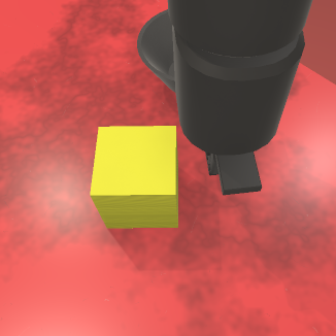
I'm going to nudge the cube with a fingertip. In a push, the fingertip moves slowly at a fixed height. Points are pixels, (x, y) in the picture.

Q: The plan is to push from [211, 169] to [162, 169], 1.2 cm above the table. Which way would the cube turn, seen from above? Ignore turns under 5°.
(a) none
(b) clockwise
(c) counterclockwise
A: c
